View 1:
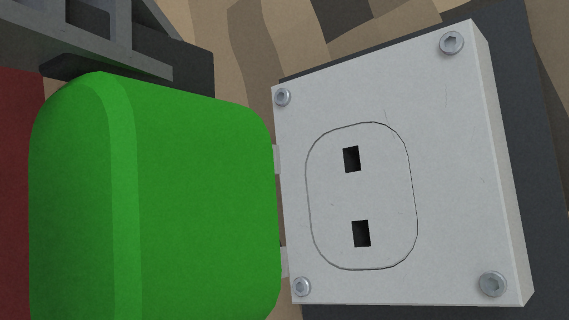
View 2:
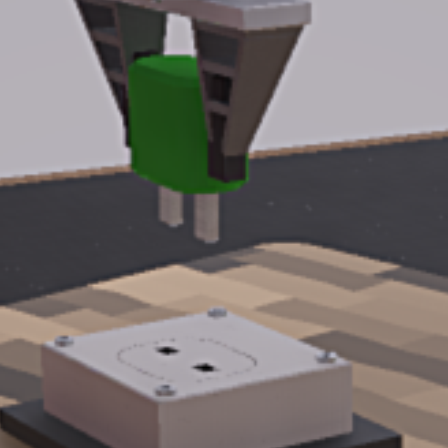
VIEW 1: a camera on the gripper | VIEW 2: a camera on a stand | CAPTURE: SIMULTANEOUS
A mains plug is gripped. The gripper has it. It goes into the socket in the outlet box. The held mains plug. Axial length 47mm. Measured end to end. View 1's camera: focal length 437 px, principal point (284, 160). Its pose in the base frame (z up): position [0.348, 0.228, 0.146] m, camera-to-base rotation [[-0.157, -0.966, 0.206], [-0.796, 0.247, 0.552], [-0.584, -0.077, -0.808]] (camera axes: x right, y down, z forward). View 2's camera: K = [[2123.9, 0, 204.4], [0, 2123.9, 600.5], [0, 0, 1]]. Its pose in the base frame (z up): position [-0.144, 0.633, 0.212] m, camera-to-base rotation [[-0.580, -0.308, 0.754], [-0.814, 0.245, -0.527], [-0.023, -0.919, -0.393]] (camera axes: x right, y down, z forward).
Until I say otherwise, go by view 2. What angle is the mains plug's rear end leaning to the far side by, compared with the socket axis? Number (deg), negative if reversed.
-1
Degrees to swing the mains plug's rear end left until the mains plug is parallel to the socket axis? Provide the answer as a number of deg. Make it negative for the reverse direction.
1
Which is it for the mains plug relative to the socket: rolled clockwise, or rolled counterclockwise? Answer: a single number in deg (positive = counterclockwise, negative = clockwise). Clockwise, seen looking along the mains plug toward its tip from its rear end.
-3
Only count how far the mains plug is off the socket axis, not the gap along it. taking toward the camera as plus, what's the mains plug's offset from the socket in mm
+3 mm
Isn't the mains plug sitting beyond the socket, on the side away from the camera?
No
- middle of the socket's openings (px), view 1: (356, 195)
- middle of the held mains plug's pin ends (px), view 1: (277, 210)
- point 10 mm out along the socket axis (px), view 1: (339, 195)
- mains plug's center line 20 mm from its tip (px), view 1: (213, 214)
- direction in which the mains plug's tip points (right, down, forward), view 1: [0.58, 0.05, 0.82]
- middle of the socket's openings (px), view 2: (185, 359)
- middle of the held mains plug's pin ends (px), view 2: (189, 231)
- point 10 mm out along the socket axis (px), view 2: (185, 326)
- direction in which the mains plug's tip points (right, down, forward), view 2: [0.00, 0.91, 0.41]
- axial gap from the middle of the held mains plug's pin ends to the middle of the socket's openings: 39 mm
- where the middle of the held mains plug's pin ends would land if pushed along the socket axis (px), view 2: (192, 361)
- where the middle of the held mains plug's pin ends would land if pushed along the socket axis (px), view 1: (358, 208)
